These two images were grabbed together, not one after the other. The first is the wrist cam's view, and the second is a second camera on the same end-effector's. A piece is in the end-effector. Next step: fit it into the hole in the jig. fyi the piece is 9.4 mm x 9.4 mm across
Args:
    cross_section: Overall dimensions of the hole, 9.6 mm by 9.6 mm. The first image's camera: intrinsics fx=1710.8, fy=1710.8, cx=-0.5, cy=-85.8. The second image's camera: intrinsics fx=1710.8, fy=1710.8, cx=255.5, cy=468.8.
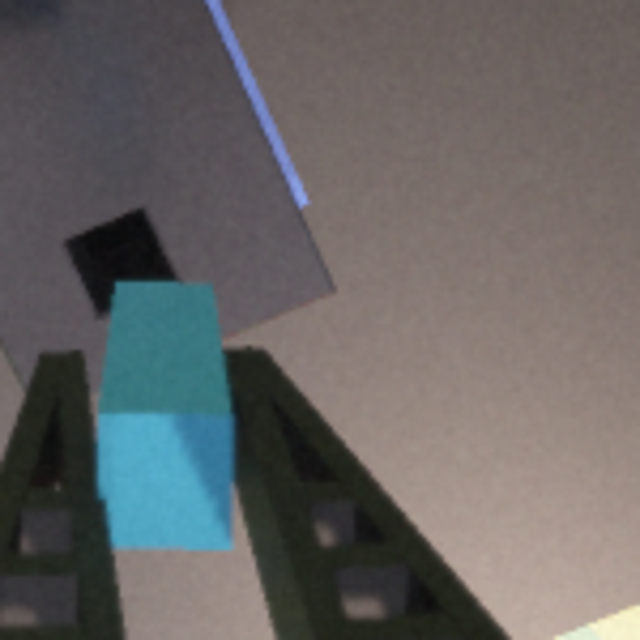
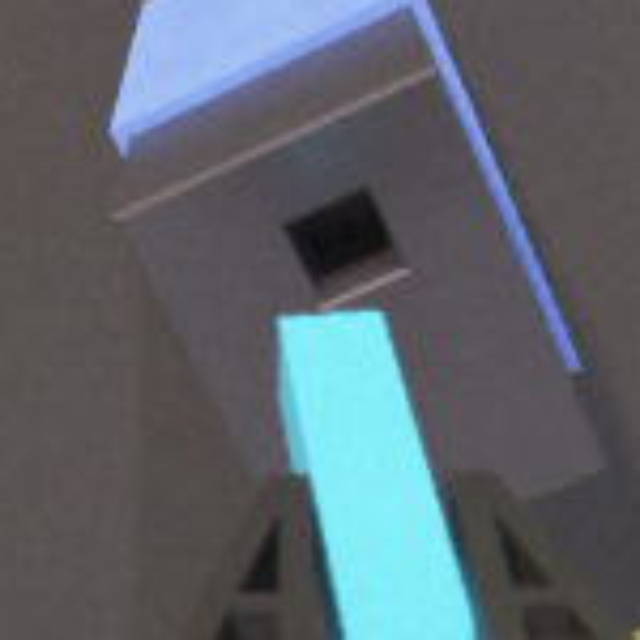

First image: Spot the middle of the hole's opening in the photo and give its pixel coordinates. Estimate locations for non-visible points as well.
(120, 262)
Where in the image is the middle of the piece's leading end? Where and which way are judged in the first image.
(164, 330)
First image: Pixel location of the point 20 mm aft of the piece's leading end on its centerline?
(164, 383)
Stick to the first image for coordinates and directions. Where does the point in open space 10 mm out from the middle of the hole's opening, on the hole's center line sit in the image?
(127, 300)
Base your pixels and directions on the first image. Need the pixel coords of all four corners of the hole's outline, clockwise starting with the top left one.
(63, 242), (142, 208), (177, 282), (98, 316)
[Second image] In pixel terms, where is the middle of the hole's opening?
(344, 248)
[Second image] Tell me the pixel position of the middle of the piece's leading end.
(329, 356)
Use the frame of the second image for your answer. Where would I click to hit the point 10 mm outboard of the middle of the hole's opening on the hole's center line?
(349, 281)
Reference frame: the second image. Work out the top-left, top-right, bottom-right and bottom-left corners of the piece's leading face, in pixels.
(278, 318), (380, 310), (377, 393), (279, 400)
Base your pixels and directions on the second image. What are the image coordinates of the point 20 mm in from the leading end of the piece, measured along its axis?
(362, 490)
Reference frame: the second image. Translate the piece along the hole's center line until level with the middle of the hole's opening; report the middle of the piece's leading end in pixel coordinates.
(319, 272)
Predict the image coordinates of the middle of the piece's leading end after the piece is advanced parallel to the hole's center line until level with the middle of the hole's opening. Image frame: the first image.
(144, 240)
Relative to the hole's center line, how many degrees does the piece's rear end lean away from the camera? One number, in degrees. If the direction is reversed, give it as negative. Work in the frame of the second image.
13
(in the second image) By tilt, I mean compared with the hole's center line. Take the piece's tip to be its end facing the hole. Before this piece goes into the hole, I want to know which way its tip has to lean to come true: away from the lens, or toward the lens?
Away from the lens
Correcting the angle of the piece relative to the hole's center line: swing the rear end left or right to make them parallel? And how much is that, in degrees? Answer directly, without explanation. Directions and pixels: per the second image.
4° left
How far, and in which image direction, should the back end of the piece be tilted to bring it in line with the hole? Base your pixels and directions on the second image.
4° to the left
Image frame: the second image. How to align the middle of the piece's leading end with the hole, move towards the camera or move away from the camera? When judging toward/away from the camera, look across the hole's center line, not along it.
towards
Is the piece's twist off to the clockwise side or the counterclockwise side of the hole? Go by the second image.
clockwise
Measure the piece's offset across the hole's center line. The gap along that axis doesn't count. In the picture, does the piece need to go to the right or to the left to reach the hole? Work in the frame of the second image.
It needs to go to the right.
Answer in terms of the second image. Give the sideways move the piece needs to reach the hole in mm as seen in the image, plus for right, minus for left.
+2.9 mm
